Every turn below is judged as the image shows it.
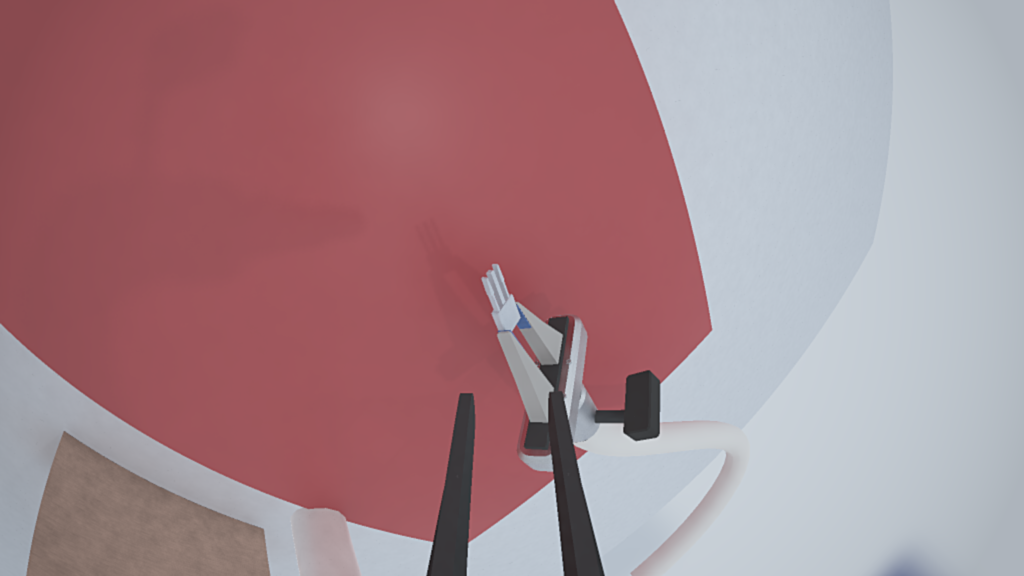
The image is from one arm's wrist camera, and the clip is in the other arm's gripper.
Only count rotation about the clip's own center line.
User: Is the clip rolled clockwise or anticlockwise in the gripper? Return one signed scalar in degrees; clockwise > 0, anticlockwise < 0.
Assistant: 14
